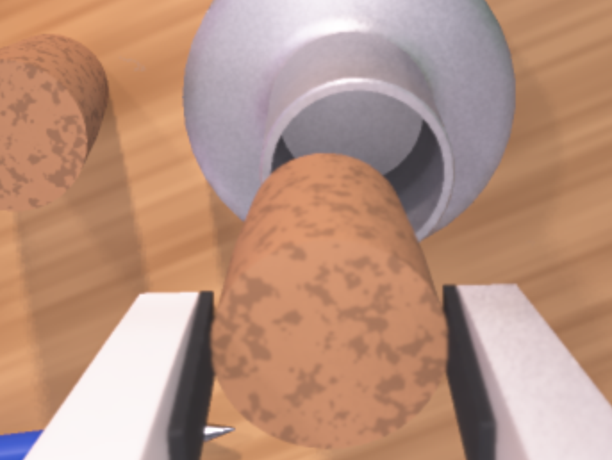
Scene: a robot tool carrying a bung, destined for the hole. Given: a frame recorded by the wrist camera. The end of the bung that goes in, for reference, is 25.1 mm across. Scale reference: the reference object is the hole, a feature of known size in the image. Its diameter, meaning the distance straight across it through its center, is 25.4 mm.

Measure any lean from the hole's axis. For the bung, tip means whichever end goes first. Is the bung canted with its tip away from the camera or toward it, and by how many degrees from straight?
Tip toward the camera, 3°
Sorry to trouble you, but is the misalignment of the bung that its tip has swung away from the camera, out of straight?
No
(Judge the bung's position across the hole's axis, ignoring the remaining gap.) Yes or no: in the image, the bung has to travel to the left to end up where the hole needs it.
No
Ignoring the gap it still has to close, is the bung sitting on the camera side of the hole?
No
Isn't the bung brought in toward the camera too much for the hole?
No
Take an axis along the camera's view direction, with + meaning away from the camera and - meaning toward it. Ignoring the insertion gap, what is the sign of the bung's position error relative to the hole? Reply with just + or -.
+
